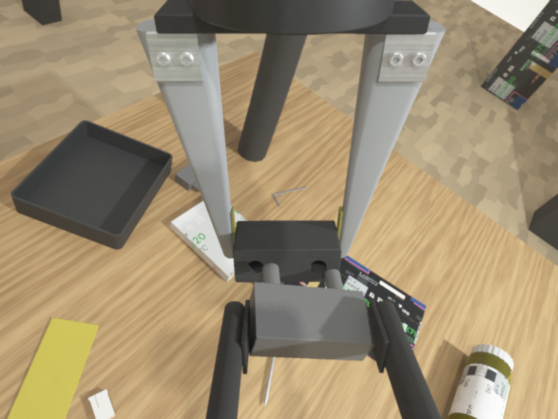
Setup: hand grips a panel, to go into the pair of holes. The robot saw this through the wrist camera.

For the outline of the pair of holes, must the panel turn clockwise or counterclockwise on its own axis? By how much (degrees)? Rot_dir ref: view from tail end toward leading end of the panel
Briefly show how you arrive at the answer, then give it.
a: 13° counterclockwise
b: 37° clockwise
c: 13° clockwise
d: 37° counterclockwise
Across its leading end, its midline runs from [262, 266] to [338, 273]
Matched to the pair of holes, that would run from [262, 272] to [340, 268]
So it's rolled about 13° clockwise
Final answer: a

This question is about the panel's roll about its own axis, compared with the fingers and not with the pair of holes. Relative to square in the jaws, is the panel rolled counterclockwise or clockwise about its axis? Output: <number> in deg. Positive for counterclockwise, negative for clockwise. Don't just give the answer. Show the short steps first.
Across its leading end, its midline runs from [262, 266] to [338, 273]
Square in the fingers, that would run from [262, 272] to [340, 268]
So it's rolled about 13° clockwise
Final answer: -13

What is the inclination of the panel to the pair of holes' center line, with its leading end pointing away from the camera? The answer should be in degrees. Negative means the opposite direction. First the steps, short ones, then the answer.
If it were straight, the panel would be seen about 42° from end-on
It's seen about 52° from end-on
Its tail end leans 52 - 42 = 10° away from the camera, so its leading end points towards the camera
Final answer: -10

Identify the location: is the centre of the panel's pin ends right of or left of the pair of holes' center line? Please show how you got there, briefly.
Leading end at [301, 270], pair of holes at [287, 266]
Gap along the axis ≈ 3.0 mm
Pushed straight in, it lands at [301, 266]
Its miss has a component of 14.2 px right
Scale that way ≈ 2.08 px/mm
Offset = 14.2 / 2.08 = 6.8 mm
Final answer: right

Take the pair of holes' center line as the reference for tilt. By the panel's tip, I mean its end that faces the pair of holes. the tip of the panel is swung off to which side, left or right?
left

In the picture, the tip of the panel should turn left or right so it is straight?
right
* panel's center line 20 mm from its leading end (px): [306, 306]
